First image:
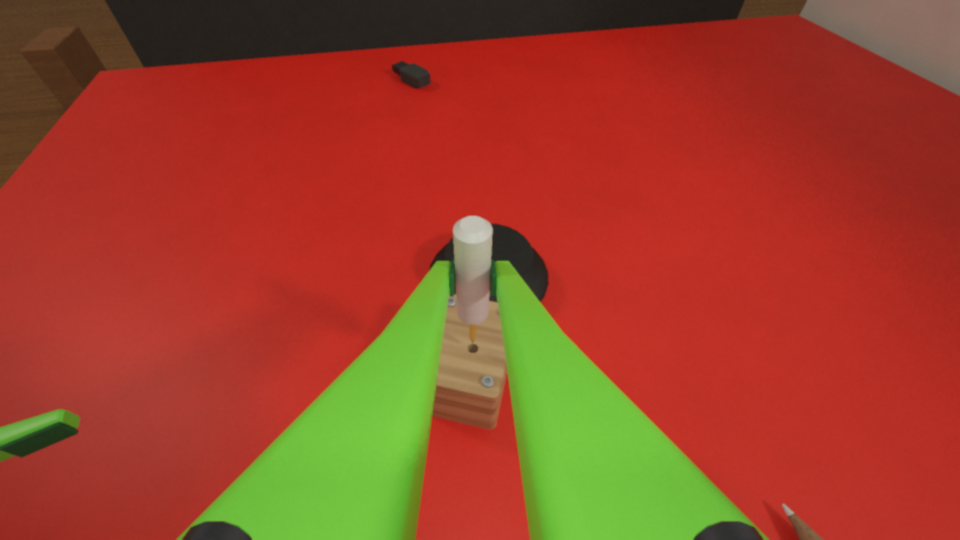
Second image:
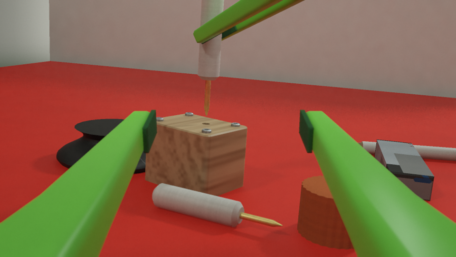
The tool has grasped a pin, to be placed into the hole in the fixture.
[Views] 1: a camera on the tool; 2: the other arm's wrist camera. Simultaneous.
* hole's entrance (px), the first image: [473, 348]
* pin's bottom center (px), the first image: [472, 342]
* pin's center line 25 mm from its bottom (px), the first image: [472, 305]
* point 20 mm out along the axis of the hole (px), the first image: [473, 320]
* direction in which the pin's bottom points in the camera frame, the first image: [0.00, 0.65, 0.76]
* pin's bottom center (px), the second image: [206, 115]
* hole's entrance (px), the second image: [205, 123]
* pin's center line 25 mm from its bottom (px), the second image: [208, 69]
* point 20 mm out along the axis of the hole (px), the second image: [207, 86]
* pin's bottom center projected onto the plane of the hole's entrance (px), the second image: [205, 123]
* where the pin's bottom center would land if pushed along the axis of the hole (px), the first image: [472, 348]
